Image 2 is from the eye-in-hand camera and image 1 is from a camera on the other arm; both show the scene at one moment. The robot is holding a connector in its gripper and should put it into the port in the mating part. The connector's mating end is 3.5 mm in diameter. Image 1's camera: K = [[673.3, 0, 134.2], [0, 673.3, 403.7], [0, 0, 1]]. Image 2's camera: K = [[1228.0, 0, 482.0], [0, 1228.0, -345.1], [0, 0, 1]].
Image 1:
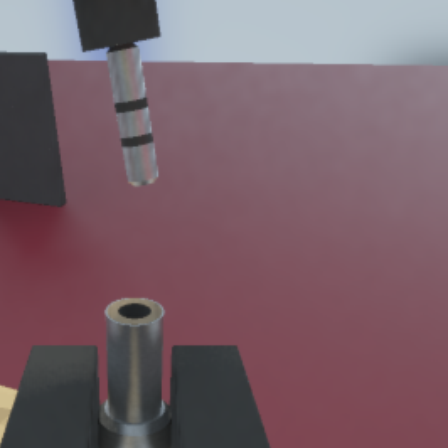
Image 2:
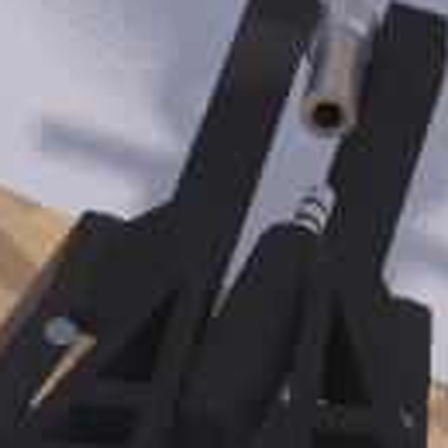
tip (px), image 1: (143, 183)
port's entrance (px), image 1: (134, 311)
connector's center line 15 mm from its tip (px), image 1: (119, 33)
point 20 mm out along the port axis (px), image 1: (134, 147)
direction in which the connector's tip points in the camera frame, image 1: [0.17, 0.87, 0.46]
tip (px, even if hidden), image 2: (321, 195)
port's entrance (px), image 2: (327, 114)
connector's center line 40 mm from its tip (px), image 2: (211, 419)
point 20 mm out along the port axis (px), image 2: (307, 219)
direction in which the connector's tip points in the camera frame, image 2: [0.11, -0.05, 0.99]
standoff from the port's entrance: 1.60 cm
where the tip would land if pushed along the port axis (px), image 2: (336, 114)
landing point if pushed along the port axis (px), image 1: (142, 309)
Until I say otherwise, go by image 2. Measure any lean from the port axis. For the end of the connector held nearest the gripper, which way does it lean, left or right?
left
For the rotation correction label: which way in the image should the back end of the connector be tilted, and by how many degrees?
Right, 9°
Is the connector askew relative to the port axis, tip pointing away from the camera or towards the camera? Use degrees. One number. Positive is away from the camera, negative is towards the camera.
10
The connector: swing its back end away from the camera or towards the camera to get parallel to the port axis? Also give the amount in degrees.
away, 10°
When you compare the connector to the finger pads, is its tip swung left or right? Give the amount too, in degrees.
right, 8°
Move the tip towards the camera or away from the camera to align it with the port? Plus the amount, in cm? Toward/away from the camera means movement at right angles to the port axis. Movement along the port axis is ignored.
away, 0.03 cm
